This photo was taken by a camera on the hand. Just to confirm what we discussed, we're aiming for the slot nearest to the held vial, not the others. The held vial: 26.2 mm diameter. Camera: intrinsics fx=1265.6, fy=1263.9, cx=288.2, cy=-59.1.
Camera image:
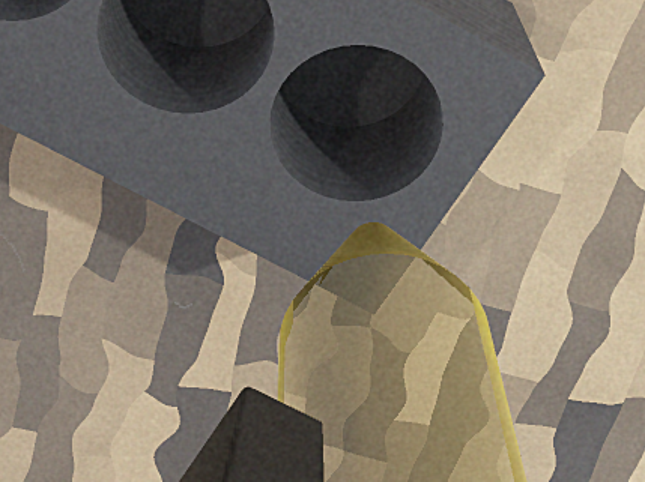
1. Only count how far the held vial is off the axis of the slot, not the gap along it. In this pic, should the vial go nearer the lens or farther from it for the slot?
Farther

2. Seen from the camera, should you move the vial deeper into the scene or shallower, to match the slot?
Deeper
